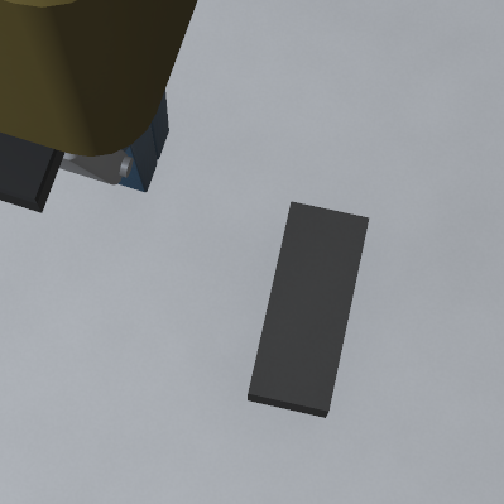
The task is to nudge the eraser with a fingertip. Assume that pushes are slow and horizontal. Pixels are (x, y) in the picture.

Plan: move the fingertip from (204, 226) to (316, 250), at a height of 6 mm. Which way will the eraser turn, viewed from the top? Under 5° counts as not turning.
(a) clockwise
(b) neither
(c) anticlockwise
a

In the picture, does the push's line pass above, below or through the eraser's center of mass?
Above it

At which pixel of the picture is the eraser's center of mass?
(308, 309)
